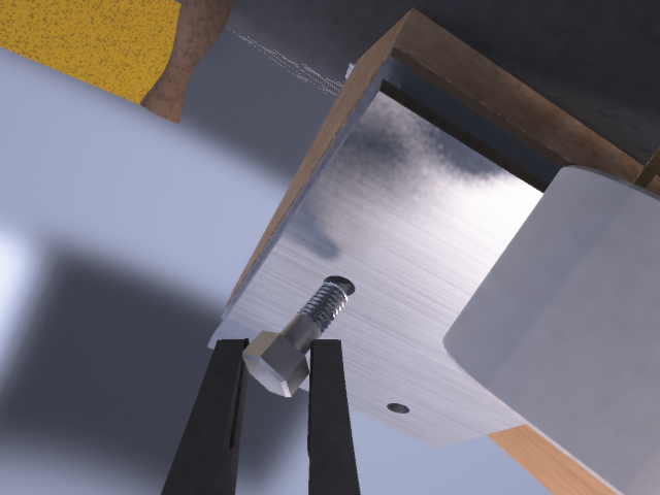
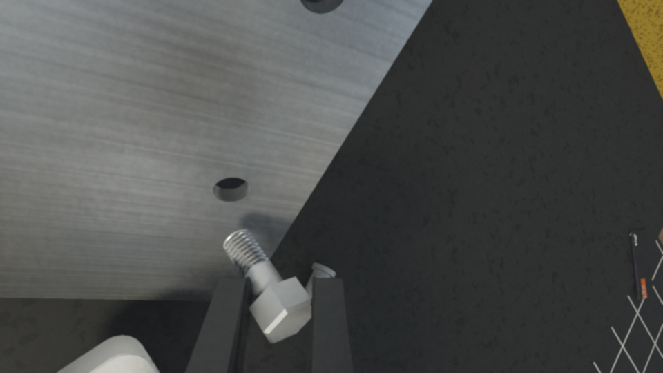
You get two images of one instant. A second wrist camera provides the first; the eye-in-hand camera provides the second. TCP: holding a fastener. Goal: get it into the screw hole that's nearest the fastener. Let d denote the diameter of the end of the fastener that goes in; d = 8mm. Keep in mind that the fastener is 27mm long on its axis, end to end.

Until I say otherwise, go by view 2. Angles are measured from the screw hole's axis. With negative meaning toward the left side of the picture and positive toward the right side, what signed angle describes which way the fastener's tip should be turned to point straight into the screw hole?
+21°

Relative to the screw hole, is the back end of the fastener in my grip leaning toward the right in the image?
Yes

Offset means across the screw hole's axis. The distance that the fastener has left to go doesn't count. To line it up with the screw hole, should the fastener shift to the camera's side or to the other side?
the camera's side

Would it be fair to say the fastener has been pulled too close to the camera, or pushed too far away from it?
pushed

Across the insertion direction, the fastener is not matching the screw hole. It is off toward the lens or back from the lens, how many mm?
Back from the lens, 9.5 mm.
